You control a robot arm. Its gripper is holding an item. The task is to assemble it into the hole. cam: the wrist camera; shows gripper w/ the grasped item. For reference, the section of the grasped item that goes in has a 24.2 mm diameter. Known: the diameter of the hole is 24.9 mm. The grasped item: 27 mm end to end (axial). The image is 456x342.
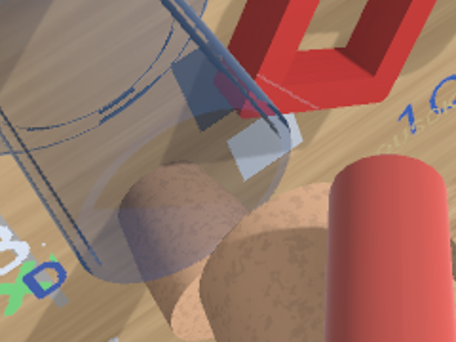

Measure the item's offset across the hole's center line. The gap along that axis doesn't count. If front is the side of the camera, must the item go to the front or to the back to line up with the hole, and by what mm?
To the back, 2.0 mm.
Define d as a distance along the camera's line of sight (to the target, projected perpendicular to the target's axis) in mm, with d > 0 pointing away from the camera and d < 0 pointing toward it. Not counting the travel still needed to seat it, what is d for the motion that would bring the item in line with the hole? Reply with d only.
2.0
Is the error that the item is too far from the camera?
No
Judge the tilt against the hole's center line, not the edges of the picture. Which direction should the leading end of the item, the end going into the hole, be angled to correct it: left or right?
left
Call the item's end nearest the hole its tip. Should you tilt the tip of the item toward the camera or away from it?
toward
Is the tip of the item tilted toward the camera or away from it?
away
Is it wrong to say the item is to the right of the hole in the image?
No
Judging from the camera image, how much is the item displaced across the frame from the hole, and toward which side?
4.2 mm toward the right
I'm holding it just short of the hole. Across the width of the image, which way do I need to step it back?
To the left.
